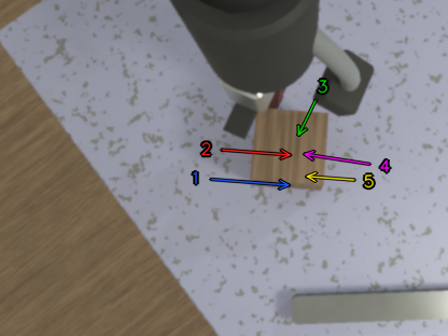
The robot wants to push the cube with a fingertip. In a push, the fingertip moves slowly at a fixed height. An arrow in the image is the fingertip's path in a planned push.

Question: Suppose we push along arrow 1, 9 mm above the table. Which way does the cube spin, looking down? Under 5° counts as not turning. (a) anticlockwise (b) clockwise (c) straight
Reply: a
